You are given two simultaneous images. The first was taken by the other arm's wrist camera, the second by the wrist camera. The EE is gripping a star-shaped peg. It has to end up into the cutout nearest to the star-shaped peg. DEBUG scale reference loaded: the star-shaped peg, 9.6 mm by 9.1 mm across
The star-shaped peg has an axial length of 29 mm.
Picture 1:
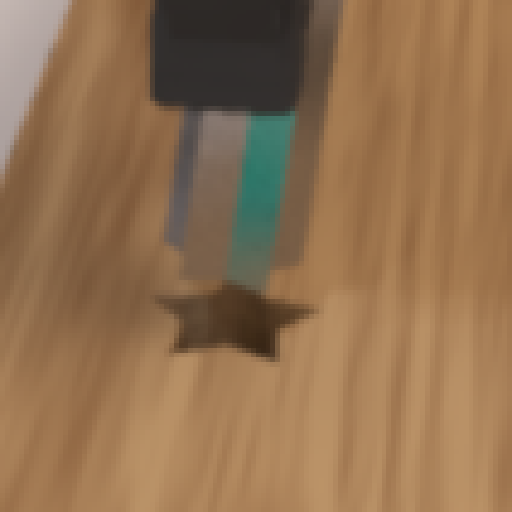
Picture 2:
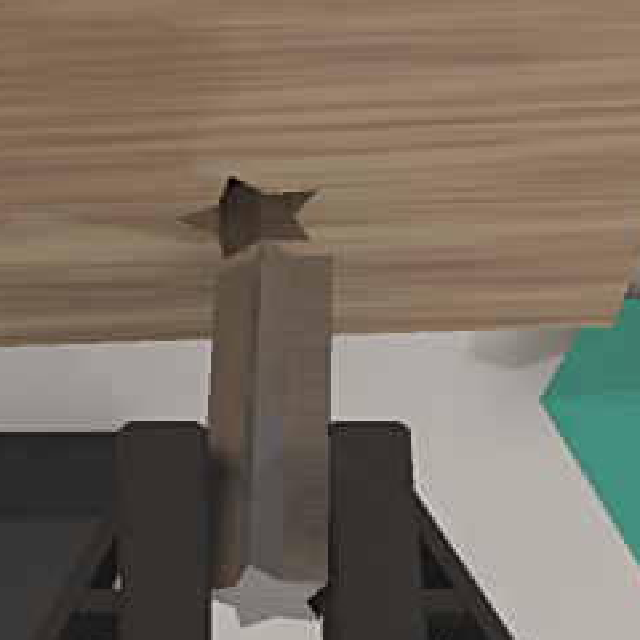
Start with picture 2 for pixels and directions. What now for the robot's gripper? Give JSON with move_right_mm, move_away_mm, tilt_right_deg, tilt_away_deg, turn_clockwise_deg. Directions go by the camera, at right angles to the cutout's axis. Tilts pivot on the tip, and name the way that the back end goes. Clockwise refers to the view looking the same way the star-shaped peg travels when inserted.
{"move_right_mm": -1.8, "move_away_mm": -0.2, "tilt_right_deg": 6, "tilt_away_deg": 6, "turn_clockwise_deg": 0}
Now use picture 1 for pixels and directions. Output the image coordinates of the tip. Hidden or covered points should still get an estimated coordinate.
(230, 261)
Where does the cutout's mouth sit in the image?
(232, 316)
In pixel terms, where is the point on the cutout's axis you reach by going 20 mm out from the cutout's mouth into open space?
(239, 61)
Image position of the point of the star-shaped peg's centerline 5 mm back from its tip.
(240, 195)
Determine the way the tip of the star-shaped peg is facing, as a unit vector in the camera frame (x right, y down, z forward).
[-0.17, 0.93, 0.34]
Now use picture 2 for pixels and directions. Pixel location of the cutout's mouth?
(251, 219)
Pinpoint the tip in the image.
(278, 276)
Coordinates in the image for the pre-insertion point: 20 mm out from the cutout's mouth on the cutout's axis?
(268, 435)
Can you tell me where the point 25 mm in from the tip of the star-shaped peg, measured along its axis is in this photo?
(268, 546)
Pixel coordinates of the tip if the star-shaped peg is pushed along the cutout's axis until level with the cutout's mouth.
(273, 218)
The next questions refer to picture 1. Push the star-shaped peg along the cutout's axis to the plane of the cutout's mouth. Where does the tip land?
(228, 331)
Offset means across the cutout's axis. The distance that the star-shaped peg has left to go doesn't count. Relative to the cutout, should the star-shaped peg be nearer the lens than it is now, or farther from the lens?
Farther
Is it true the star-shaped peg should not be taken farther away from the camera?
No
